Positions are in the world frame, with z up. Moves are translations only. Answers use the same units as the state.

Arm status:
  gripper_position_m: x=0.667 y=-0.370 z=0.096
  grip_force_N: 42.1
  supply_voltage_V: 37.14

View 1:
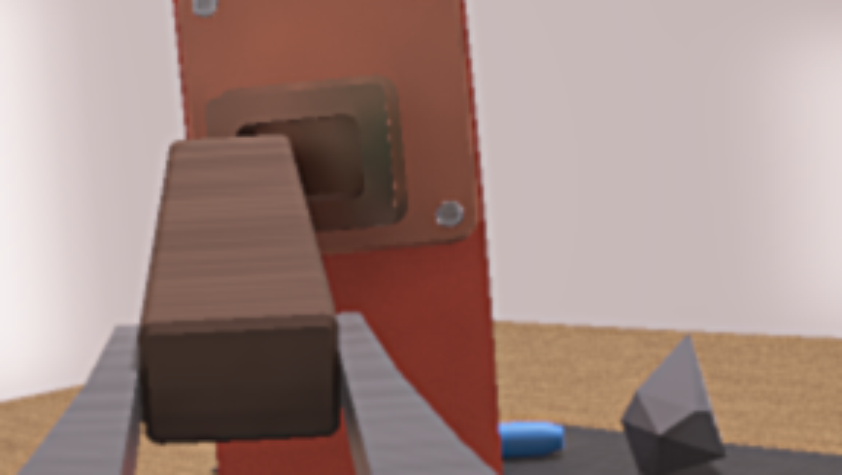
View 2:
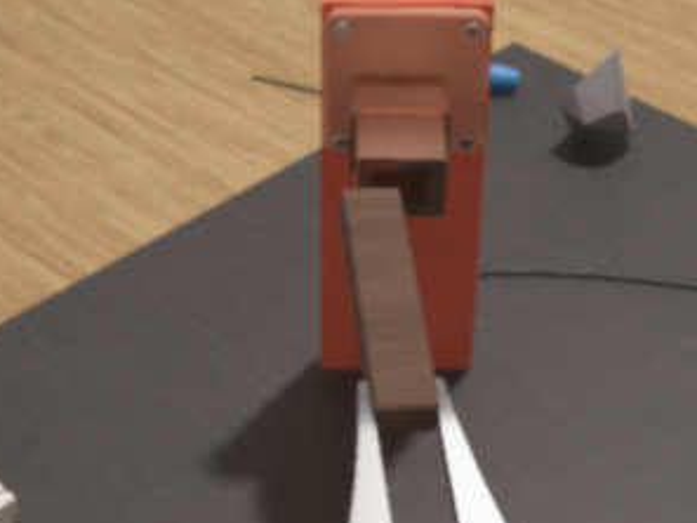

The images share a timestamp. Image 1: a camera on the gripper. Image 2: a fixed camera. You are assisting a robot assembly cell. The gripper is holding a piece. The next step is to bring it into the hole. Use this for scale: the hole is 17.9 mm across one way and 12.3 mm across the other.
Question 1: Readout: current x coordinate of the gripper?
0.667
